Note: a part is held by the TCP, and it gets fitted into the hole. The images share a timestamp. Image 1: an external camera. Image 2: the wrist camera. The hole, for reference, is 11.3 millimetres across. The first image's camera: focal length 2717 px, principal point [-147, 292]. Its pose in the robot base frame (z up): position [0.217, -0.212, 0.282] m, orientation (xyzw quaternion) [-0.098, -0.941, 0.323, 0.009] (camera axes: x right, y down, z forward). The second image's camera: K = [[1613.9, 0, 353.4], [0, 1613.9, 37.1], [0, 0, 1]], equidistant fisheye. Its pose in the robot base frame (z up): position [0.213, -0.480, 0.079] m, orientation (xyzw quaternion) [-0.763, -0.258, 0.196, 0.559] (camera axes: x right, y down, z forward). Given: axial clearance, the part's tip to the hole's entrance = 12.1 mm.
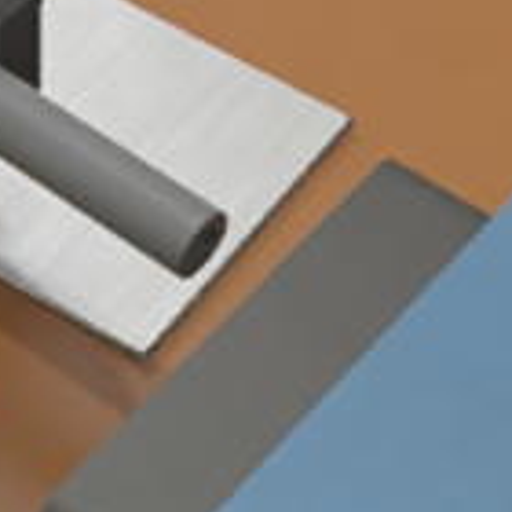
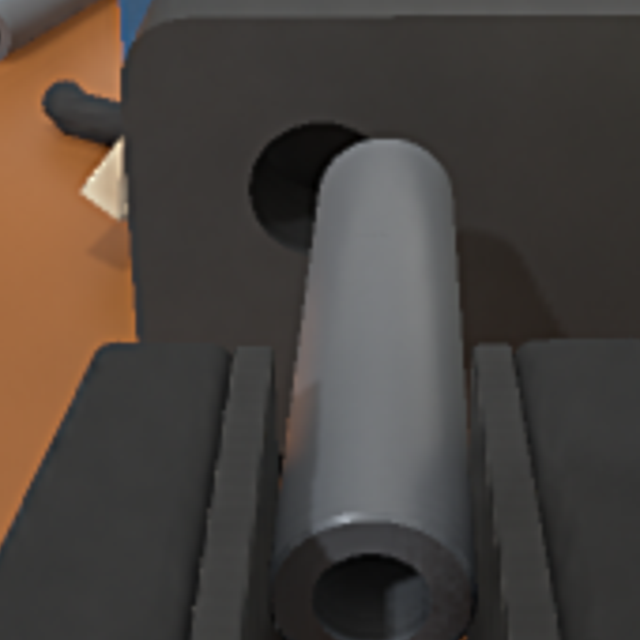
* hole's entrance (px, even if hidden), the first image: [310, 296]
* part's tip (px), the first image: [203, 246]
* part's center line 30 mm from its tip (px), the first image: [6, 116]
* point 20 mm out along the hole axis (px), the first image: [172, 211]
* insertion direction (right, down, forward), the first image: [0.75, 0.51, -0.43]
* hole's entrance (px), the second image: [322, 191]
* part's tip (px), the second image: [385, 201]
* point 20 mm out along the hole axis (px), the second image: [314, 309]
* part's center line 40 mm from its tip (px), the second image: [374, 530]
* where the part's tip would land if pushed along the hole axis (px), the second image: [384, 138]
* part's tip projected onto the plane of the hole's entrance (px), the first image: [289, 299]

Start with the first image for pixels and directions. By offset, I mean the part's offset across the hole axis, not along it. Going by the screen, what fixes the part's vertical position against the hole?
Bring it higher

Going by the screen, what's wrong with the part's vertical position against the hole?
It's low

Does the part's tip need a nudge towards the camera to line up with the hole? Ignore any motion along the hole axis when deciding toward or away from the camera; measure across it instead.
no

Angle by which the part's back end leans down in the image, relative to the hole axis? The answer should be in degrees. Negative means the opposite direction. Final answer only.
-1

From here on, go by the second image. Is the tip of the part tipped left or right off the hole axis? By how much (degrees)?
right, 1°

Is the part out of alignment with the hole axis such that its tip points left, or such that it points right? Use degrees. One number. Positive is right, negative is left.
1

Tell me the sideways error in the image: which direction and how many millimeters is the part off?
Right, 5 mm

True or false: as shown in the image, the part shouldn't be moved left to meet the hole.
False
